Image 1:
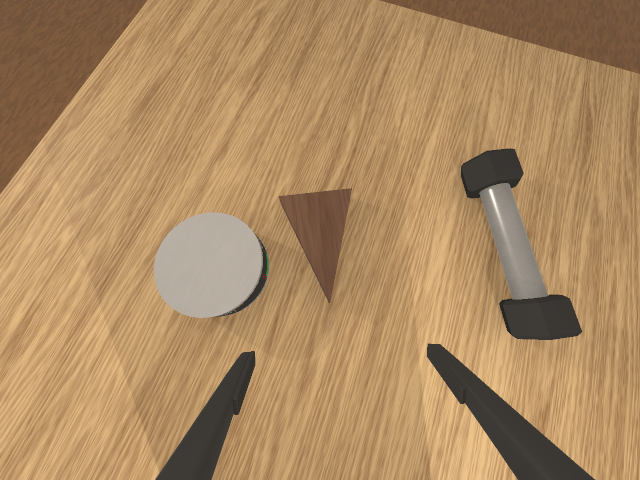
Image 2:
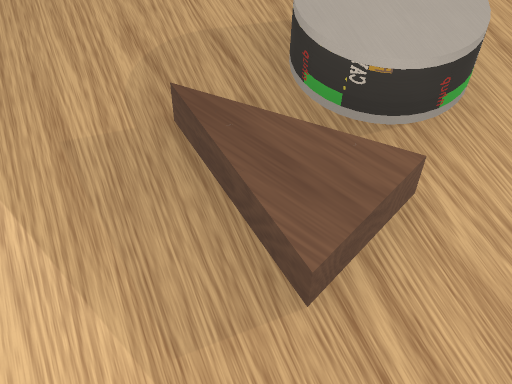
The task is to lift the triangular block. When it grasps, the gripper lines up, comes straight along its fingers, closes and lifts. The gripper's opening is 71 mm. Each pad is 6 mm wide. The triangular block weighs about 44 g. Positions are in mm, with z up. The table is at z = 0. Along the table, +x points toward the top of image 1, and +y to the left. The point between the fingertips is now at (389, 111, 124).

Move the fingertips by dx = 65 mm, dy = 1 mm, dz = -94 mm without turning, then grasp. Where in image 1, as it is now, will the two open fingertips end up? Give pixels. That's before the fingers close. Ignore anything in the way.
(284, 250) and (369, 248)

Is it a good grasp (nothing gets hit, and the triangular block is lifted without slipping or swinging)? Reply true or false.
false
